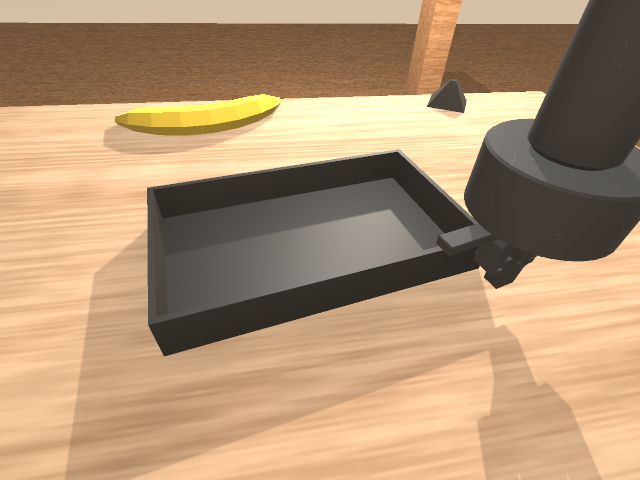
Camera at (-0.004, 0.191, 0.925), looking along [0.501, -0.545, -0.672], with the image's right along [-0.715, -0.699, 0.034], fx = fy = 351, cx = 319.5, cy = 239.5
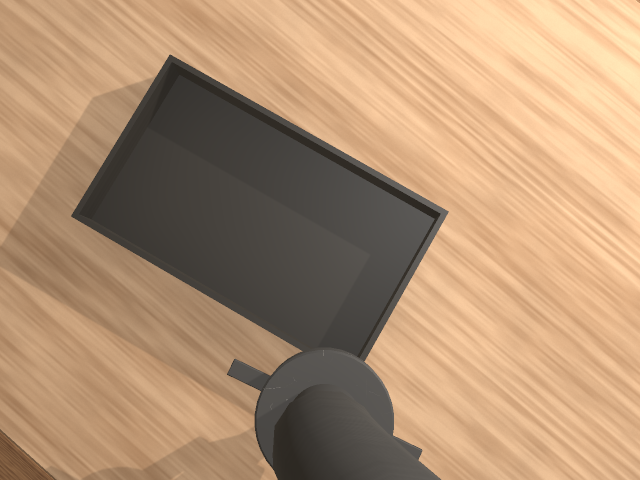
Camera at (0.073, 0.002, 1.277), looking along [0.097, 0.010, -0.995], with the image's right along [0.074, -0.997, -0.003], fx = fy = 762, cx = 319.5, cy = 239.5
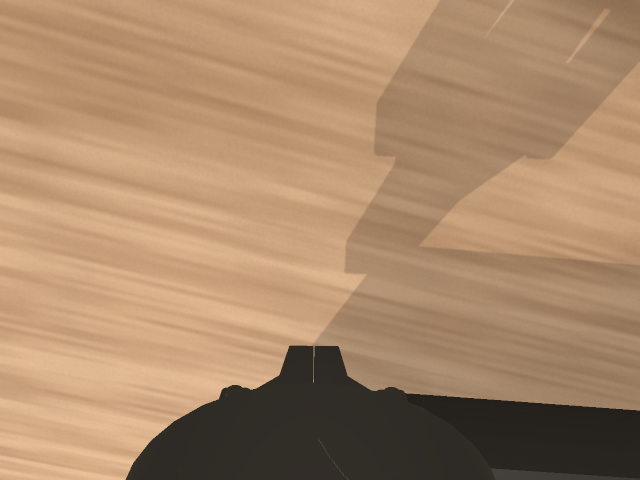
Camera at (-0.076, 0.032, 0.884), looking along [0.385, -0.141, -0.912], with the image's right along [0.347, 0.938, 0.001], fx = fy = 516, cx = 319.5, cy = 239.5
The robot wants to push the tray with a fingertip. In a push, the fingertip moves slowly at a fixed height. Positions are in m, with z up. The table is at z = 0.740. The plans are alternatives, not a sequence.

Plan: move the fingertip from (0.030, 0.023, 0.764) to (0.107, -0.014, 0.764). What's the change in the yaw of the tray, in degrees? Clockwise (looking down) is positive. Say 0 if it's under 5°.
-25

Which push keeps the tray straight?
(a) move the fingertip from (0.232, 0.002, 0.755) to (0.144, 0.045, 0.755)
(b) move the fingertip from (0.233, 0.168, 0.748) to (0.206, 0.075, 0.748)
(a)

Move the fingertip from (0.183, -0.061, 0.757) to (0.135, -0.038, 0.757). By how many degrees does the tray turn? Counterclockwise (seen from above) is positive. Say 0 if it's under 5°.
-12

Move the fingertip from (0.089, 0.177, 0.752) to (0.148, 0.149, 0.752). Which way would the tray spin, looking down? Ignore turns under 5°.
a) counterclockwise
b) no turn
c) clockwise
c

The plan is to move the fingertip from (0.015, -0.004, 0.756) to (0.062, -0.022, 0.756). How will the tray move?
It slides, and turns counterclockwise by about 10° (seen from above).

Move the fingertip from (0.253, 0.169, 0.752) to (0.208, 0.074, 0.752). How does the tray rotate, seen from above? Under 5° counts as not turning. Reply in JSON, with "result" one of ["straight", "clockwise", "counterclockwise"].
{"result": "clockwise"}

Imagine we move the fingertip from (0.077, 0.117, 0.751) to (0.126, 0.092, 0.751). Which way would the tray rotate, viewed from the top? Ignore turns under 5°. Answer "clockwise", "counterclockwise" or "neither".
clockwise

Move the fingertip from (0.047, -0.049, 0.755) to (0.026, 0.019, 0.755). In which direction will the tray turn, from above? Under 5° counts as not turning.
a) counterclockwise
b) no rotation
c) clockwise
c
